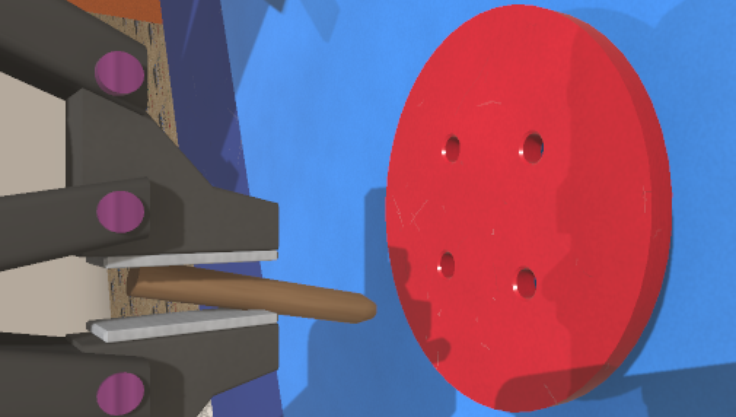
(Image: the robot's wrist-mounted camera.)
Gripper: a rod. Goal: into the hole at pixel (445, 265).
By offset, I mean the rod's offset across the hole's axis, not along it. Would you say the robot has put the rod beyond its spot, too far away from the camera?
No

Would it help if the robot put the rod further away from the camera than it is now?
Yes

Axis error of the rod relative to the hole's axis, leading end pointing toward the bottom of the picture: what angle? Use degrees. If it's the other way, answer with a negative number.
+12

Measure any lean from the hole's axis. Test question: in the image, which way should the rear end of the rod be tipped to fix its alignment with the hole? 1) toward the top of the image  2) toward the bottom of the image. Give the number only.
2

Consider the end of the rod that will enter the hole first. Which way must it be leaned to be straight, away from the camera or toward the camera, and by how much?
Toward the camera, 5°

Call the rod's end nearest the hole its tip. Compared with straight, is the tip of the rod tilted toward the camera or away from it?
The tip is tilted 5° away from the camera.
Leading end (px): (372, 310)
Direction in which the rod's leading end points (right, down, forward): [0.73, 0.21, 0.65]
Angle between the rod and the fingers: 12°
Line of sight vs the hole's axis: 54°
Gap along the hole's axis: 30.0 mm
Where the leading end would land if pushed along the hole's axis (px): (514, 295)
